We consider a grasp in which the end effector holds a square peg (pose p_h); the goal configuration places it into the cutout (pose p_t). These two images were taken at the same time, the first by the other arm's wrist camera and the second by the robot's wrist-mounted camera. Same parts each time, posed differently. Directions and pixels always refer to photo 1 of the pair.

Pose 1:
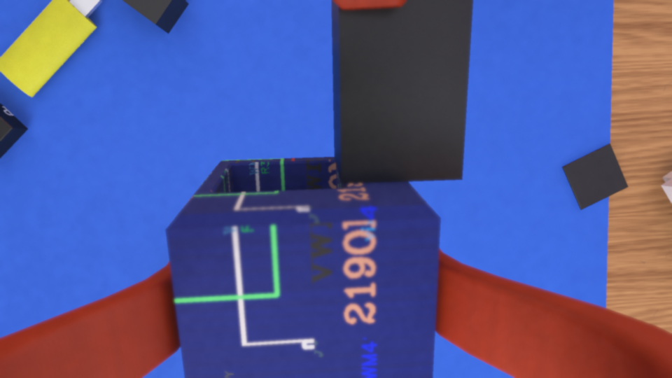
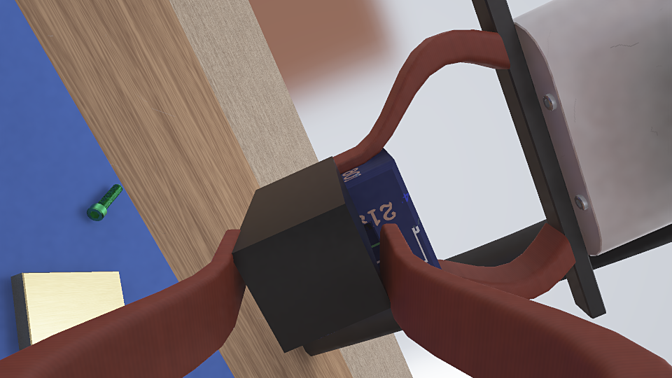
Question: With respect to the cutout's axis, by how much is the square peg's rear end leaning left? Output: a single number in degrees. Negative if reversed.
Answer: 0

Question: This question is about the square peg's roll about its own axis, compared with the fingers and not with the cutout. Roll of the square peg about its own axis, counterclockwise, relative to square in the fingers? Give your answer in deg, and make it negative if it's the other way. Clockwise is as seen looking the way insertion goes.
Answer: 23

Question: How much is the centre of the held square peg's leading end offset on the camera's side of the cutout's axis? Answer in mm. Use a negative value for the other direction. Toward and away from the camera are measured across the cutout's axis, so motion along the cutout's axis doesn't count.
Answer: -3.2

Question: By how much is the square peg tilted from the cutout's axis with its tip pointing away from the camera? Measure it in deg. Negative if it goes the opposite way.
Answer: 0
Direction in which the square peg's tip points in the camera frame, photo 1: [0.02, 0.96, 0.28]

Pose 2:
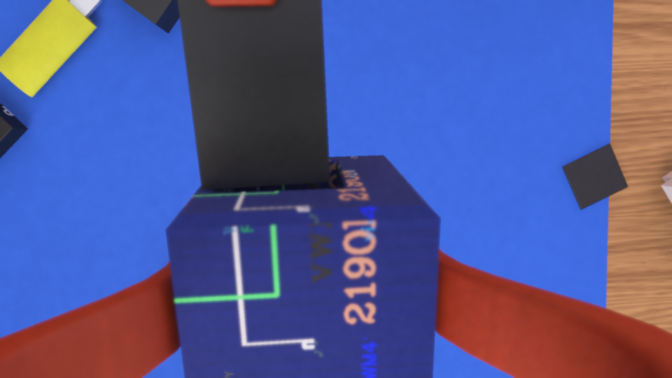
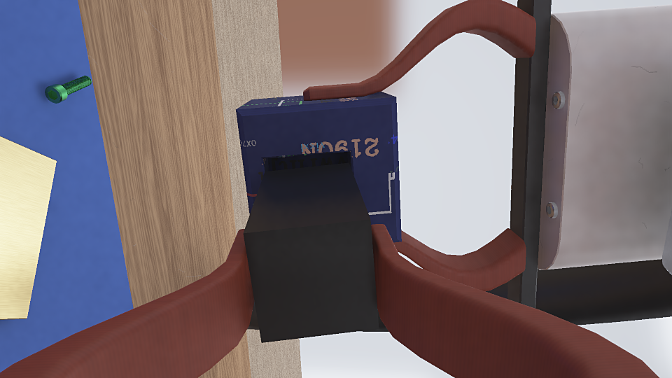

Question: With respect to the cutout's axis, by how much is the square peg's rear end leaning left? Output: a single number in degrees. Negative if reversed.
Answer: 1

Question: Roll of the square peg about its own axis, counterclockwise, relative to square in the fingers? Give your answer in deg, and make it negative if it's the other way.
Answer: 5
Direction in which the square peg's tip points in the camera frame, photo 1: [0.04, 0.96, 0.28]

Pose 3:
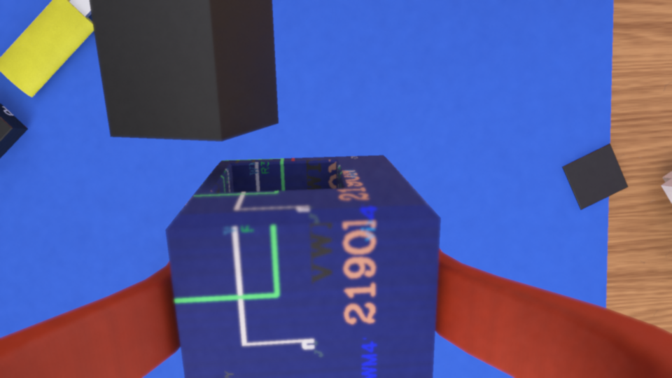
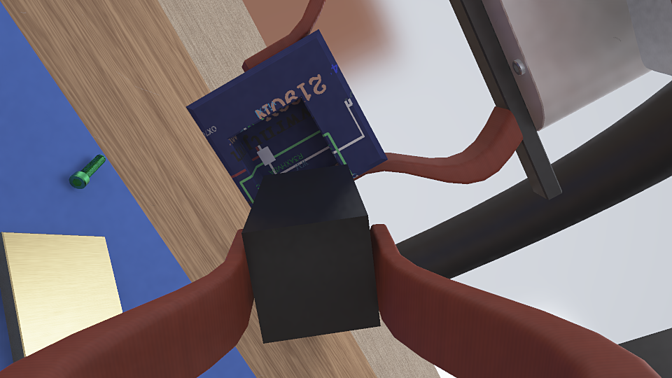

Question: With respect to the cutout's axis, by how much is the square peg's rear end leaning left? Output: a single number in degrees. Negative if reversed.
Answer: 0

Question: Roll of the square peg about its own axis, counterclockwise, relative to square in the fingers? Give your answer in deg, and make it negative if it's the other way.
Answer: 6

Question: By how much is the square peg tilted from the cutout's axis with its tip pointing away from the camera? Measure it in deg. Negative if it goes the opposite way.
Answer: 0
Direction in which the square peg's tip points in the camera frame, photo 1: [0.02, 0.96, 0.28]
